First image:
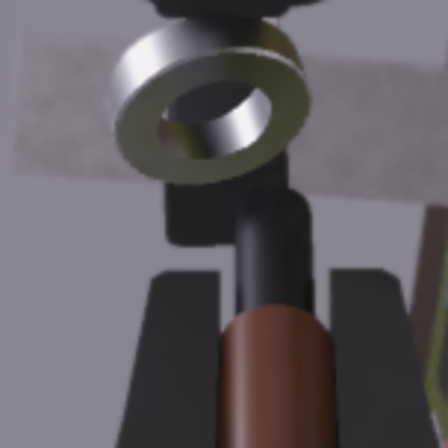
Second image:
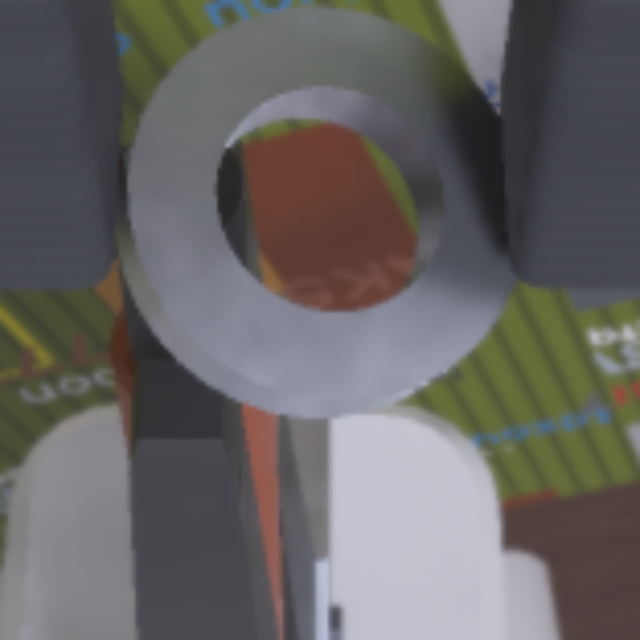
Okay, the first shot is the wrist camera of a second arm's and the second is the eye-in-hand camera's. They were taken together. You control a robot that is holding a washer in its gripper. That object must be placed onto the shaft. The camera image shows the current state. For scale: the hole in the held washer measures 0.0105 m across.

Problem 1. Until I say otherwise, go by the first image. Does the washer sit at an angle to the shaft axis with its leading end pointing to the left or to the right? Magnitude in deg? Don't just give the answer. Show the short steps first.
Leading end at (214, 121)
10 mm back along its center line: (189, 41)
If it were straight, that would be at (216, 57)
The difference has a component of 26.2 px to the left
At about 10.68 px/mm, that's 26.2 / 10.68 = 2.5 mm
Its rear end leans asin(2.5 / 10) = 14° that way, so its leading end points to the right
So: Right, 14 deg

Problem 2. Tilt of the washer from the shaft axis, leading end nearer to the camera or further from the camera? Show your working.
Leading end at (214, 121)
10 mm back along its center line: (189, 41)
If it were straight, that would be at (216, 57)
The difference has a component of 19.7 px nearer to the camera
At about 8.88 px/mm, that's 19.7 / 8.88 = 2.2 mm
Its rear end leans asin(2.2 / 10) = 13° that way, so its leading end points further from the camera
So: Further

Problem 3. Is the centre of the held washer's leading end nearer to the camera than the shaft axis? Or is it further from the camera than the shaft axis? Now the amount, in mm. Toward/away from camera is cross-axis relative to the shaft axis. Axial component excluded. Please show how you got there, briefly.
The first image: leading end at (214, 121), shaft at (273, 214)
The second image: leading end at (309, 224), shaft at (174, 185)
Let g be the gap along the axis, d the offset away from the first image's camera, and s the offset to the right in the first image
s ≈ -5.3 mm
In the first image it looks 8.5 mm out along the axis: 0.64 g - 0.77 d - 0.02 s = 8.5
In the second image it looks 6.0 mm across the axis (right is positive): -0.99 d + 0.11 s = 6.0
Solving: g = 5.1 mm, d = -6.6 mm
So: Nearer, 6.6 mm

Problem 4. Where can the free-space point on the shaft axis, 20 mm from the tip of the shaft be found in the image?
(271, 85)

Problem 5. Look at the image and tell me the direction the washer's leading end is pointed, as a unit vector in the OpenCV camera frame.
[0.23, 0.77, -0.59]

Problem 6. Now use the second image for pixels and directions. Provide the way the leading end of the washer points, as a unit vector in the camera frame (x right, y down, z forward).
[-0.23, 0.31, 0.92]

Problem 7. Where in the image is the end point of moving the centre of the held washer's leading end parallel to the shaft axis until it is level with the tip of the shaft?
(309, 278)

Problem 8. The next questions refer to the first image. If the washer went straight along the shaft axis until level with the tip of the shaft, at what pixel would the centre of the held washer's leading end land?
(213, 155)

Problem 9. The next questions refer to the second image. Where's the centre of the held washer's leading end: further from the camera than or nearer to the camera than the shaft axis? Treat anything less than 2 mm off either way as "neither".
Nearer
